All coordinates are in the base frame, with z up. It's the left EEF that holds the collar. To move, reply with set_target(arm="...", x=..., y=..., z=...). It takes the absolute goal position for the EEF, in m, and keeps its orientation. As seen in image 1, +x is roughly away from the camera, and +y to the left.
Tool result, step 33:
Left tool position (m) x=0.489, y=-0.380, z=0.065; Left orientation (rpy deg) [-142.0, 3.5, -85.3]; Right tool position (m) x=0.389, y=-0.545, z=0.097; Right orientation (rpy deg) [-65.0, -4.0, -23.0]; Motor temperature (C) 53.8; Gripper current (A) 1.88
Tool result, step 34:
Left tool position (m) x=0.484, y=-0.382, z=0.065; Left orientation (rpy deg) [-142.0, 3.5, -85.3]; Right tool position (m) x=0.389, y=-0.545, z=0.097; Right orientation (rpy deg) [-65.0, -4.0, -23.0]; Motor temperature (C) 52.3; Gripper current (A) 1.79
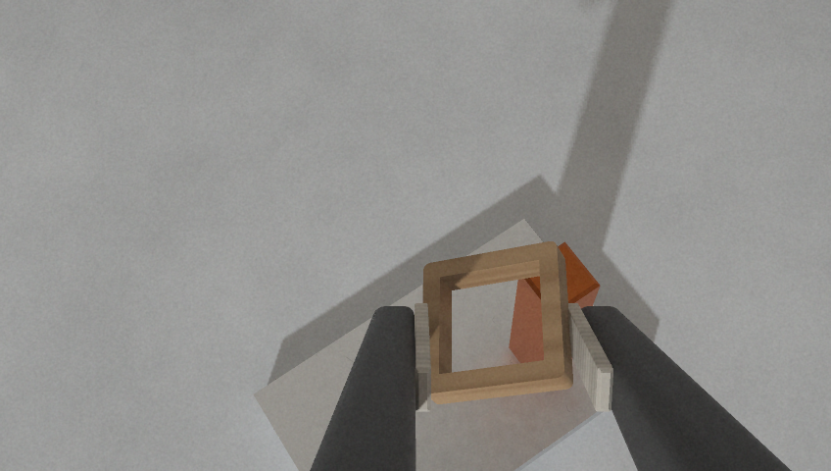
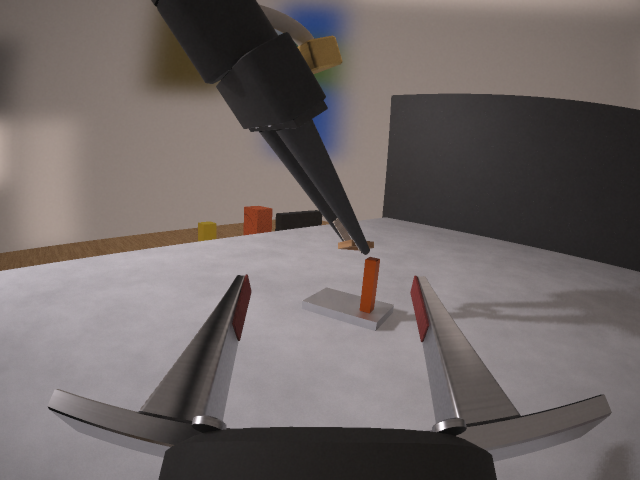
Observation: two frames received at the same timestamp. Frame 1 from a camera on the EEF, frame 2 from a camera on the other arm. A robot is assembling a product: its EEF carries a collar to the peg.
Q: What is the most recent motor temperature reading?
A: 52.3 C

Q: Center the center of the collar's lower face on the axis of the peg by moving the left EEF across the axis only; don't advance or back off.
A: set_target(arm="left", x=0.496, y=-0.392, z=0.065)

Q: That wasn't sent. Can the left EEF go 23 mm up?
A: set_target(arm="left", x=0.484, y=-0.382, z=0.088)
